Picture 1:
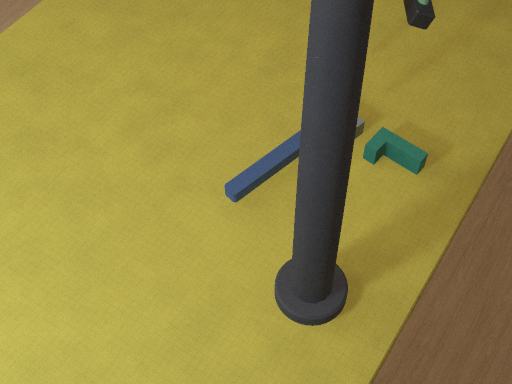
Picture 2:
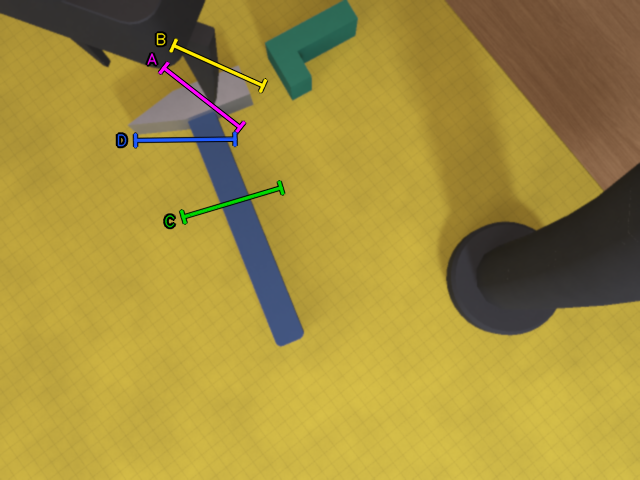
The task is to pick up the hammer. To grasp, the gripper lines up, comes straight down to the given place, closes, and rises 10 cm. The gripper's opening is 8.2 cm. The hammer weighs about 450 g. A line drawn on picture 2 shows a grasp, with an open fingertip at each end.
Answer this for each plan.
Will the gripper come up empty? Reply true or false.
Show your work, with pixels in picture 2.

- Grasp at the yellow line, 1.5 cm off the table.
Open fingertips: [173, 45] and [263, 85]
Way in: clear.
The fingers overlap it by 1.0 cm from their tips.
They meet a corner or a slope.
That's too steep for friction to hold.
Answer: true
